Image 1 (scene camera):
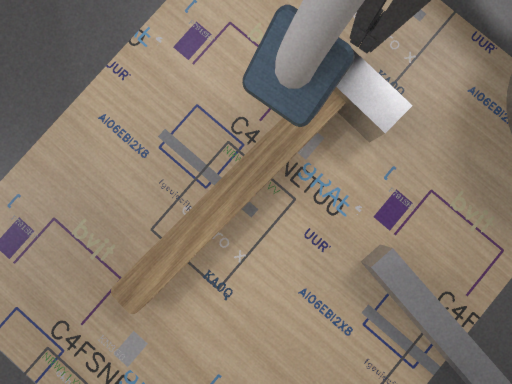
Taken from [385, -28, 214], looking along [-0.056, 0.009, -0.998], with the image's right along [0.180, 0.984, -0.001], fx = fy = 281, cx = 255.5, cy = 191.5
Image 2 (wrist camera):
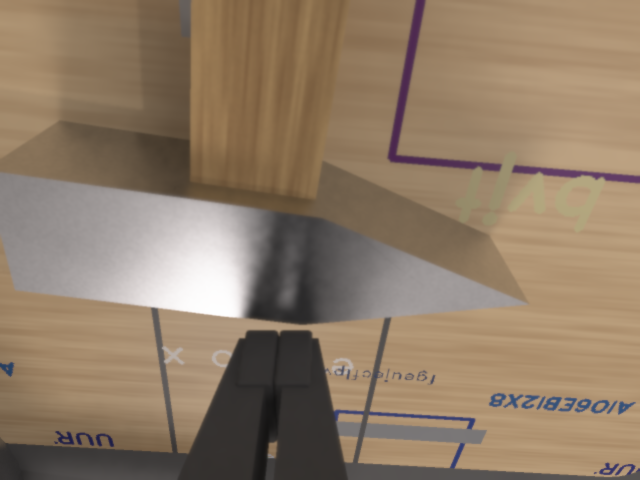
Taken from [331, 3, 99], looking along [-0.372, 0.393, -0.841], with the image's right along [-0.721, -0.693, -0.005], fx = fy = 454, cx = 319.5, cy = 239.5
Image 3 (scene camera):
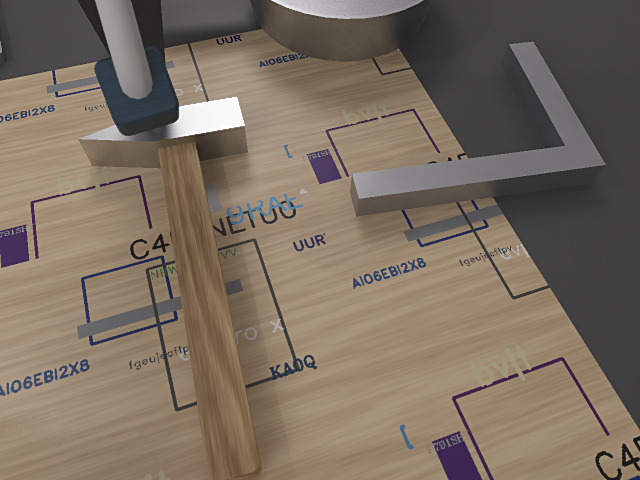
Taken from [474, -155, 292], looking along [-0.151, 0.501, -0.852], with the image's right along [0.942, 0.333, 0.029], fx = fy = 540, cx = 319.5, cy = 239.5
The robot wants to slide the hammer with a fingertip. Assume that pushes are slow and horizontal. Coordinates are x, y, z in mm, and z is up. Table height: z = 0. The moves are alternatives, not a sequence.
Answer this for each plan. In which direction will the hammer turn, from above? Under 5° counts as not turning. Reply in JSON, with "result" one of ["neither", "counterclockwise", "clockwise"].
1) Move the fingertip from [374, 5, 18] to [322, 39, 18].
{"result": "clockwise"}
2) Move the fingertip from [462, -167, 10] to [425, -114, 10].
{"result": "neither"}
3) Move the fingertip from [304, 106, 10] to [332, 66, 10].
{"result": "clockwise"}
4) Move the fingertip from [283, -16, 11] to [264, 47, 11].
{"result": "clockwise"}
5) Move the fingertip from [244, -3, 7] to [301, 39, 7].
{"result": "clockwise"}
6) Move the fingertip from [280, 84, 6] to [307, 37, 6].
{"result": "counterclockwise"}
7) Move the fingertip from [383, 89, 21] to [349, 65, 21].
{"result": "neither"}
